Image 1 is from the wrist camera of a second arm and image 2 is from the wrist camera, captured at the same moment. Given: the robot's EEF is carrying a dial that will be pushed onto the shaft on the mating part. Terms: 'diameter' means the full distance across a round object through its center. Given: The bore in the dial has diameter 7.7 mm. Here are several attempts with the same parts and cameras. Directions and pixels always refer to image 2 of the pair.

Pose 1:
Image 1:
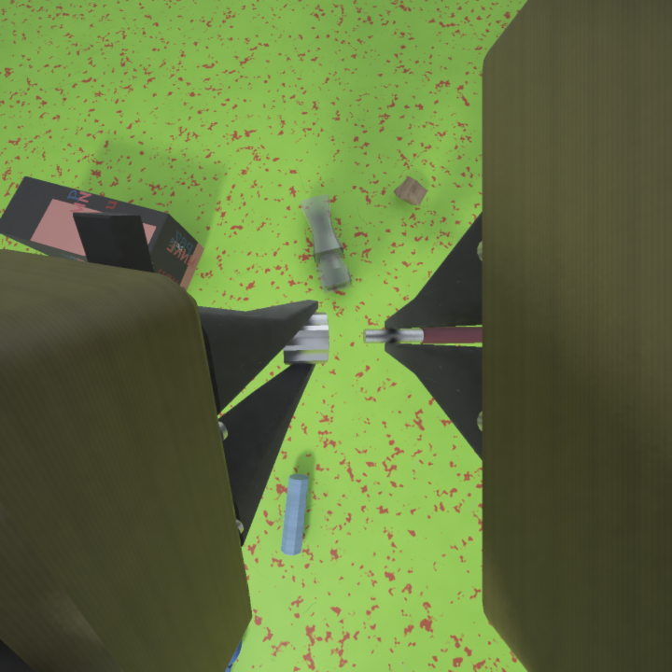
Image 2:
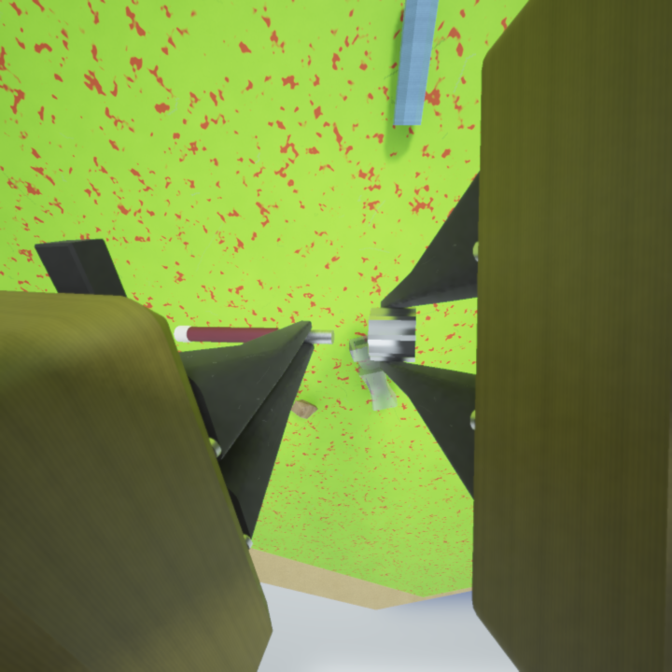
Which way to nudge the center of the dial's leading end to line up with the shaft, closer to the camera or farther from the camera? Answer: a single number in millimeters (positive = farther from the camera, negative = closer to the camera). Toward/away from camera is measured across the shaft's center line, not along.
-3.1

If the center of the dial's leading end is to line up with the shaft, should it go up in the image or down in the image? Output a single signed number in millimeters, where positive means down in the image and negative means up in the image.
+2.0

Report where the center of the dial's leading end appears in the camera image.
[371, 333]

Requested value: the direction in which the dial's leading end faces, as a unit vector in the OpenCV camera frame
[-0.97, -0.02, 0.25]

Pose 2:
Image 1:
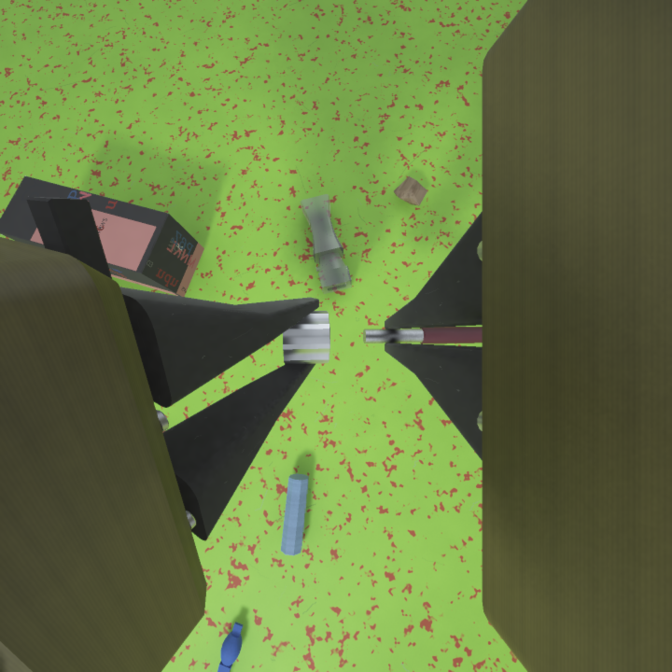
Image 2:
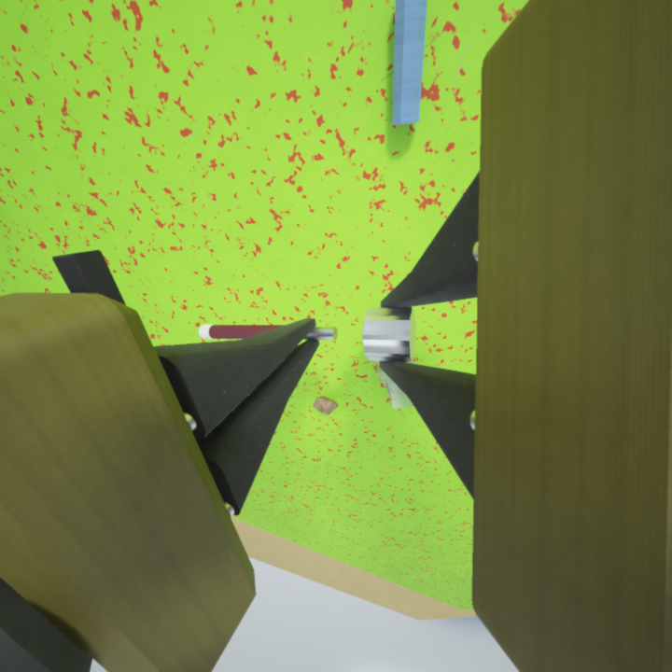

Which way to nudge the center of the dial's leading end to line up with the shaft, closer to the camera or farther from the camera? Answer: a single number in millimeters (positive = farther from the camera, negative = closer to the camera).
0.0

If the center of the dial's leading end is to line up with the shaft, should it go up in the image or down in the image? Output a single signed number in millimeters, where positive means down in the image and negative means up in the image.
0.0

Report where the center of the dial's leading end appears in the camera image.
[369, 333]

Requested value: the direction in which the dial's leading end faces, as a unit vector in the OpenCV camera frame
[-0.93, -0.02, 0.37]

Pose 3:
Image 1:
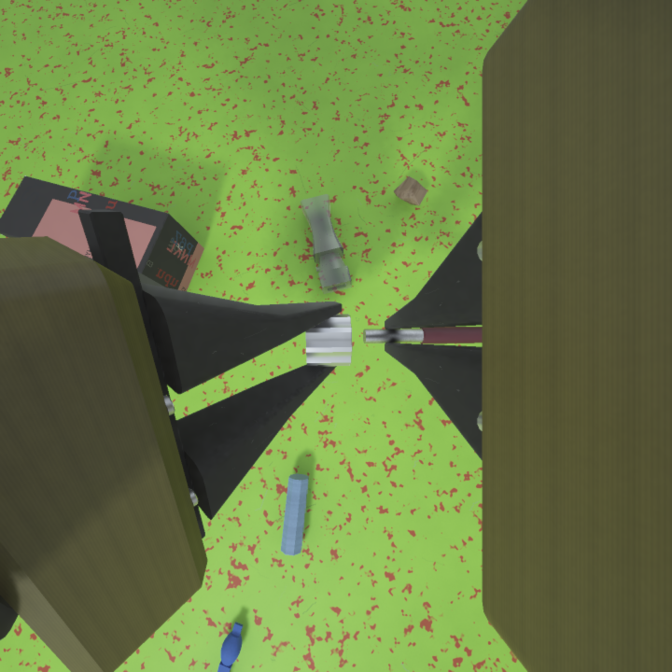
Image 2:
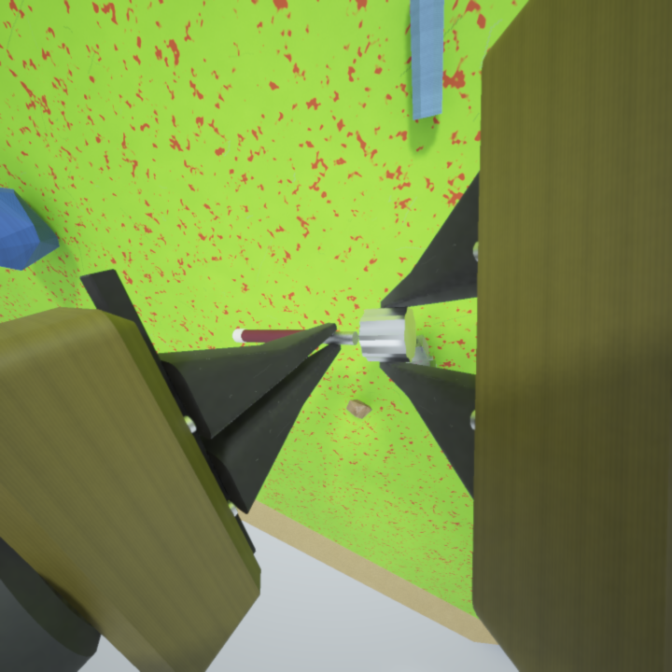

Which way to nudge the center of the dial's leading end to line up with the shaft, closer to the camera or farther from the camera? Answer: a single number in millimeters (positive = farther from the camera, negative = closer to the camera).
+0.1

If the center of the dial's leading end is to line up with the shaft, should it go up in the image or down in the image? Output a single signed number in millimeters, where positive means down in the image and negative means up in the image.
+1.8

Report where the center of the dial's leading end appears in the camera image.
[368, 335]

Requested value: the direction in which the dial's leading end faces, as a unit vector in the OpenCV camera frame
[-0.89, 0.02, 0.46]

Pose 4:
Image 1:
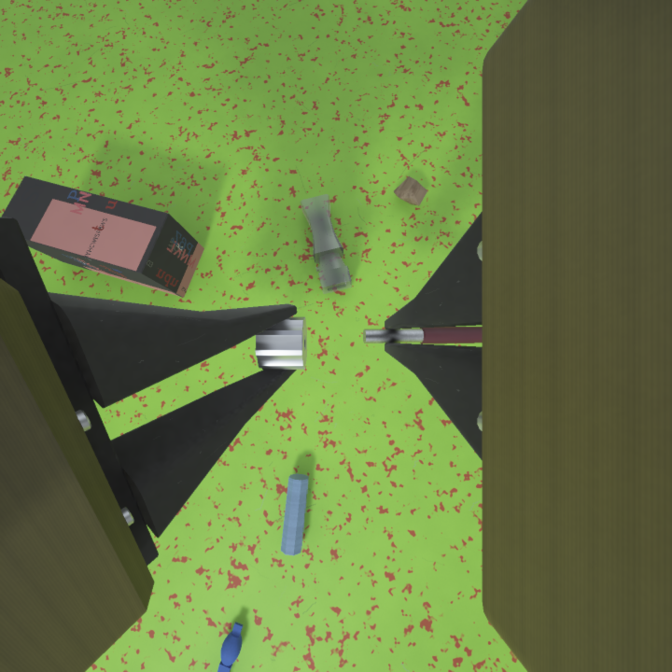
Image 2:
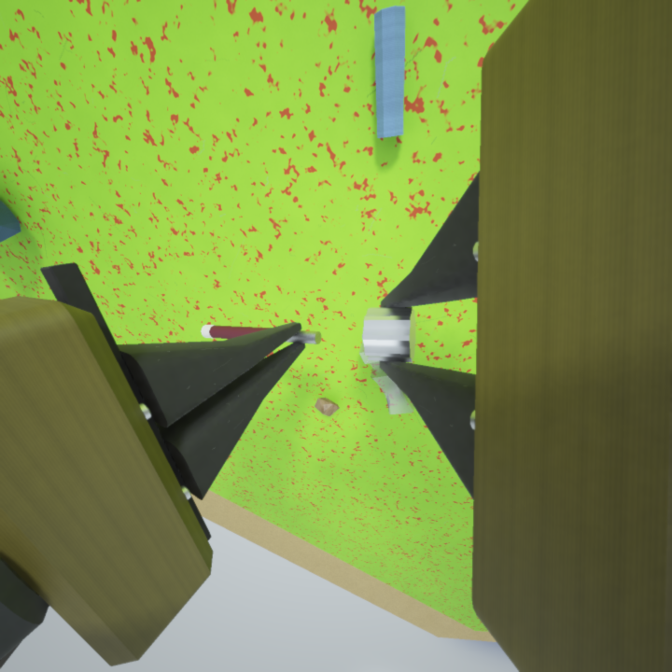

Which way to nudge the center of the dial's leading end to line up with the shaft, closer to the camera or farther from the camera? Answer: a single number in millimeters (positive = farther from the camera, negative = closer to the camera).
-0.3

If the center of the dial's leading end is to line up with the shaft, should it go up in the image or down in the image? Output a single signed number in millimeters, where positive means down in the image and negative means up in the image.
+3.5

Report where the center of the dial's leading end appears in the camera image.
[369, 333]

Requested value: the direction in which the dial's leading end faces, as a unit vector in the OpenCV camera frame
[-0.93, -0.02, 0.37]

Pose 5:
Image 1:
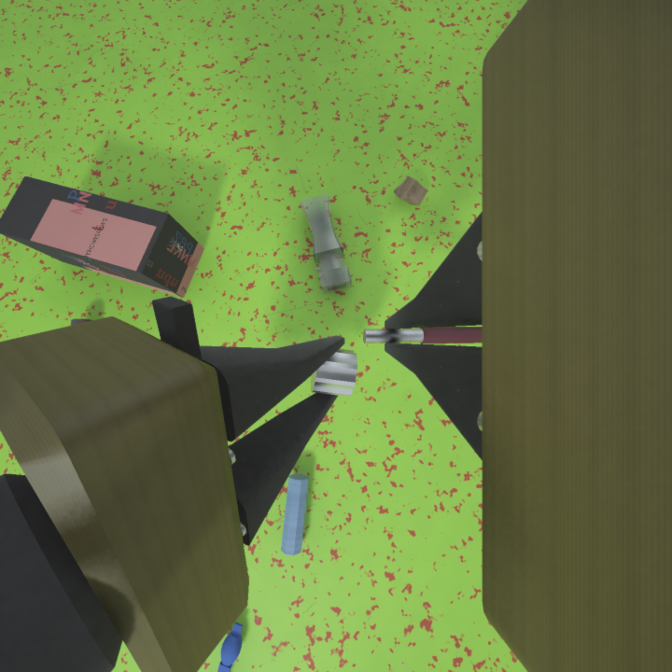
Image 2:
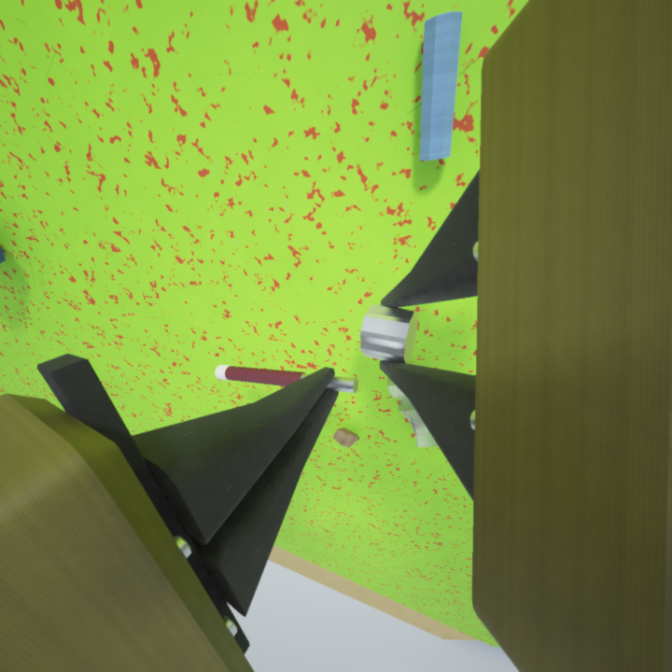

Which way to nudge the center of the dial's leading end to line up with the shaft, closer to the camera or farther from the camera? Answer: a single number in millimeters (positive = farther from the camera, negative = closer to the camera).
-5.9

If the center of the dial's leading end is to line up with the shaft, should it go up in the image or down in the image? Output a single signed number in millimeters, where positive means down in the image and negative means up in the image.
+28.1

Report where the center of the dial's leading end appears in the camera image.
[369, 330]

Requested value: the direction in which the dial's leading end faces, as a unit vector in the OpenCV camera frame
[-0.90, -0.18, 0.41]

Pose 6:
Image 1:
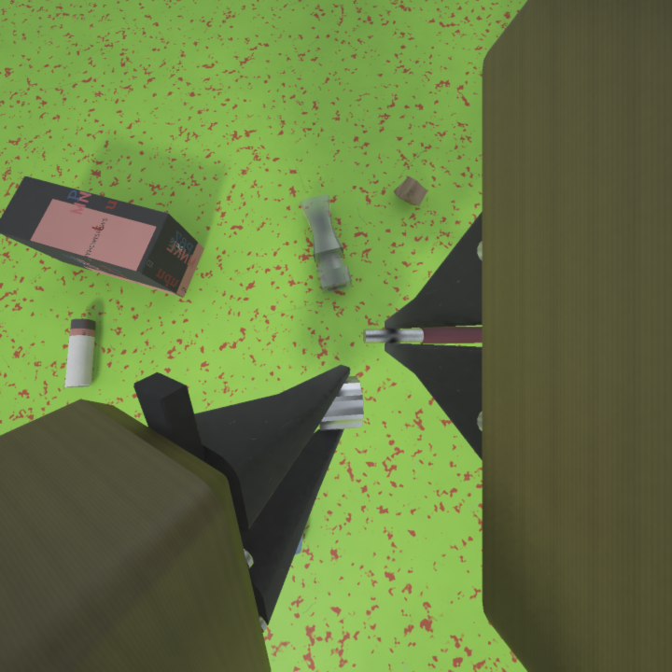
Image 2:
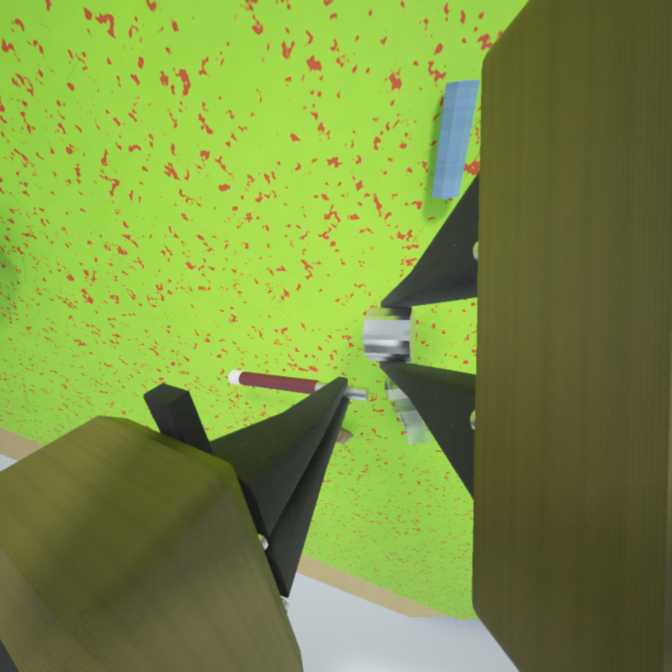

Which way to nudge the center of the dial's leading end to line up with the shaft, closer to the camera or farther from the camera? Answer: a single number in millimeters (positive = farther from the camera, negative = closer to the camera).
+14.1

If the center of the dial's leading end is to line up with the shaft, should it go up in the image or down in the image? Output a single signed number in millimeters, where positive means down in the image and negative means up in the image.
+31.8

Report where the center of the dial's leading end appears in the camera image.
[369, 333]

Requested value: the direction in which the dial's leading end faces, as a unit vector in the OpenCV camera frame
[-0.93, -0.02, 0.37]
